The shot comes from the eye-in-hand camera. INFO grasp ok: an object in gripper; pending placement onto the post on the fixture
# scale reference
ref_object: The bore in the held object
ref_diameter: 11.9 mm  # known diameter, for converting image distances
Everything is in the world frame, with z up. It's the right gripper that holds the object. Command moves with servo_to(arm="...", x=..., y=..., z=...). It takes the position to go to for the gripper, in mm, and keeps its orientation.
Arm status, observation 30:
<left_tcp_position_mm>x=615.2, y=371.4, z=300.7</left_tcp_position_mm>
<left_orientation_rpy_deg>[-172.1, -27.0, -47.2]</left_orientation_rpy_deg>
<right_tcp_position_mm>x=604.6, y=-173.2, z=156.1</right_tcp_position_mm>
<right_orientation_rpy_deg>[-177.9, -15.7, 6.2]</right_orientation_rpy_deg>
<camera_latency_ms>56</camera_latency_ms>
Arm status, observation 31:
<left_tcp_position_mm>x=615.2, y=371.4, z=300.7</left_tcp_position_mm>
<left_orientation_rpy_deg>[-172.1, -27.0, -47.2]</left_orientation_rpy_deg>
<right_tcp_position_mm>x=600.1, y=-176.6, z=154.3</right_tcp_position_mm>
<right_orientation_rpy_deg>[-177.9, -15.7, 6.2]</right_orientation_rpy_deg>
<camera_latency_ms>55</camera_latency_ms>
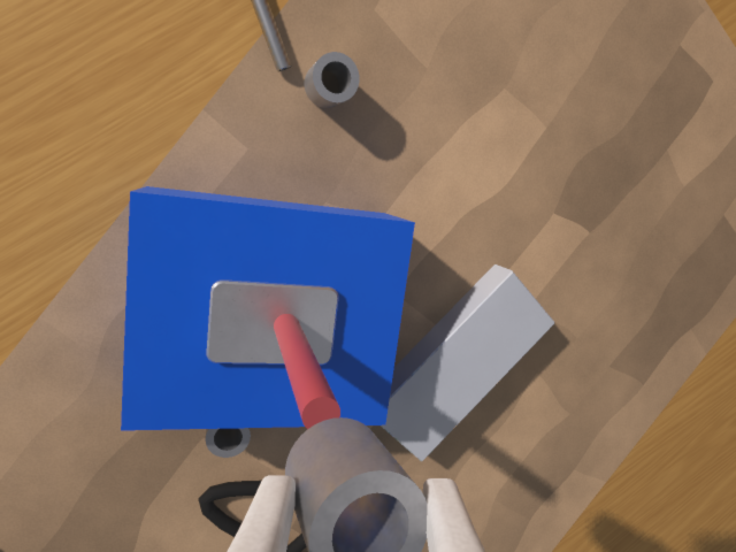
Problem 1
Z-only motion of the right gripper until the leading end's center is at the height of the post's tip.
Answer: servo_to(arm="right", x=600.1, y=-176.6, z=126.1)

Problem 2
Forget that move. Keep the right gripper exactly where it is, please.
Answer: servo_to(arm="right", x=600.1, y=-176.6, z=154.3)

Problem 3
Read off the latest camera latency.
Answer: 55 ms
